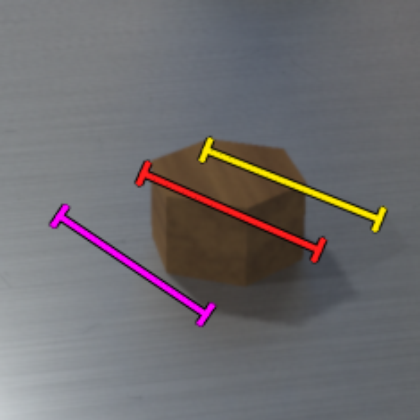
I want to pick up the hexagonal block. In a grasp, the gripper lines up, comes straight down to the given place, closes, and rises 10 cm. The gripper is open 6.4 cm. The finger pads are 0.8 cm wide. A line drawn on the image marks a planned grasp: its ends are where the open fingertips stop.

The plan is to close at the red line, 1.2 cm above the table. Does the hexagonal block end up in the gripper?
Yes.
